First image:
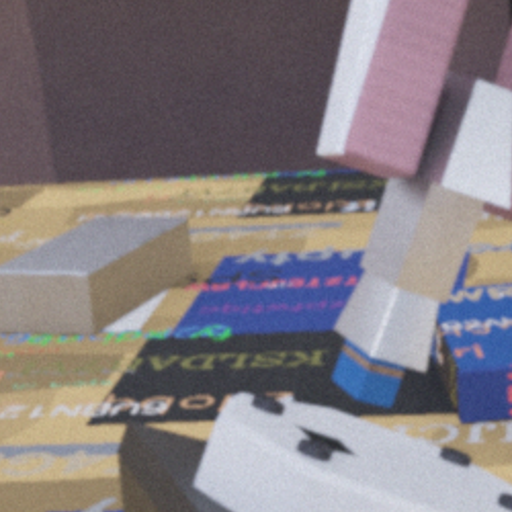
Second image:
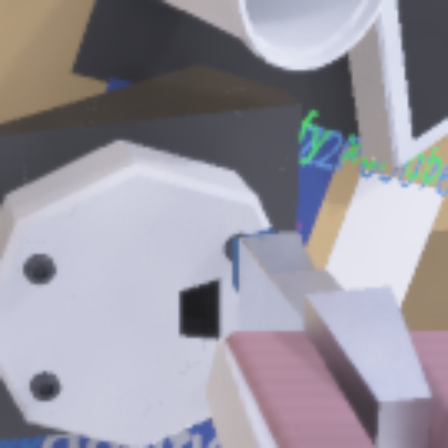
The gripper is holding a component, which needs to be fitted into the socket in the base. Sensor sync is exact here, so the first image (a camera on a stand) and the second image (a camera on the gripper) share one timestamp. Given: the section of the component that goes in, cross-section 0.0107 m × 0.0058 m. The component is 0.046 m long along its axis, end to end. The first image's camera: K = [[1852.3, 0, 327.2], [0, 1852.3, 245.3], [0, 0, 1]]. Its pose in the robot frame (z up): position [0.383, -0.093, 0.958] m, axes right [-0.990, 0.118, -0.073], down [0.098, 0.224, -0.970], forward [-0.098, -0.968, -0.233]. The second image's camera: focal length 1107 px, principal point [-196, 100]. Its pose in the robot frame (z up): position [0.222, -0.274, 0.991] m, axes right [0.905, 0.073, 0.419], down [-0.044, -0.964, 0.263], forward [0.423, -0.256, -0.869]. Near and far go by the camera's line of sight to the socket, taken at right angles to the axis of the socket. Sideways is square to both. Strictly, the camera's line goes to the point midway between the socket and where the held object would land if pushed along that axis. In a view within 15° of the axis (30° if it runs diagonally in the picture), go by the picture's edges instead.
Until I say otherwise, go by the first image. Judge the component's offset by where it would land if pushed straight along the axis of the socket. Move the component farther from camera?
Yes

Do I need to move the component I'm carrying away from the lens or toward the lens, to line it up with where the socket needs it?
I need to move it away from the lens.
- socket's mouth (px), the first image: [327, 441]
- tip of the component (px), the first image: [362, 395]
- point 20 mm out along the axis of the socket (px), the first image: [372, 314]
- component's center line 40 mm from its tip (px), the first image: [460, 122]
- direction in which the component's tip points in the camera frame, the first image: [-0.33, 0.94, 0.09]
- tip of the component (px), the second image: [250, 259]
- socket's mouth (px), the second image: [200, 311]
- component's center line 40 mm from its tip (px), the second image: [376, 418]
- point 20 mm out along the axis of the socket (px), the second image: [244, 380]
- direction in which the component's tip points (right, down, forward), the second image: [0.00, -0.34, 0.94]
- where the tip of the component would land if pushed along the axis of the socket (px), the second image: [225, 228]
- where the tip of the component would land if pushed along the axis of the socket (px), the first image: [336, 467]

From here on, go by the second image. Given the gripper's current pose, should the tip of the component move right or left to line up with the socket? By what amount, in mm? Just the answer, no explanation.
left, 11.2 mm

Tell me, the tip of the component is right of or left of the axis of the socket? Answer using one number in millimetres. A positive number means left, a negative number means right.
-11.2
